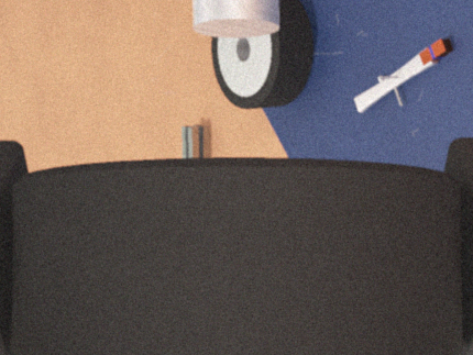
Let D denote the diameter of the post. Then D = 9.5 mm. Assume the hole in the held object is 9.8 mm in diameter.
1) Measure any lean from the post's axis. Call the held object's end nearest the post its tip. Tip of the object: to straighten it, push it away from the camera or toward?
Toward
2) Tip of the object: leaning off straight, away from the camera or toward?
Away
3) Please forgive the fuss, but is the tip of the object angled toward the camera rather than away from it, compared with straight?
No
